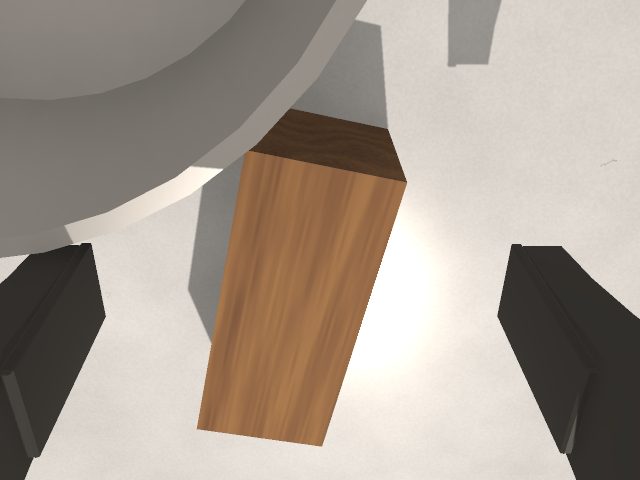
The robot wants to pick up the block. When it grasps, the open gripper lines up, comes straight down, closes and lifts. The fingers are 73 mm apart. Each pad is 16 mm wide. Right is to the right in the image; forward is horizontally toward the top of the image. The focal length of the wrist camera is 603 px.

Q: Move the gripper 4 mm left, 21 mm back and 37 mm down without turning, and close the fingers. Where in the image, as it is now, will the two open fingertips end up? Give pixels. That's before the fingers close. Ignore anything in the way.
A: [143, 268] and [433, 269]

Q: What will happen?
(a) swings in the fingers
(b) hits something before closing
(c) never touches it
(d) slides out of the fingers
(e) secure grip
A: e

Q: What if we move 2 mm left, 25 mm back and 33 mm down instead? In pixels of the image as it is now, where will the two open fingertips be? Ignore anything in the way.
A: [149, 292] and [443, 292]

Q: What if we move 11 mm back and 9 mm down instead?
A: [122, 302] and [482, 302]

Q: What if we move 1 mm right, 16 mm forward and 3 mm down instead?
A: [95, 194] and [518, 196]

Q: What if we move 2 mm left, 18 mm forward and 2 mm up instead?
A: [62, 194] and [508, 196]
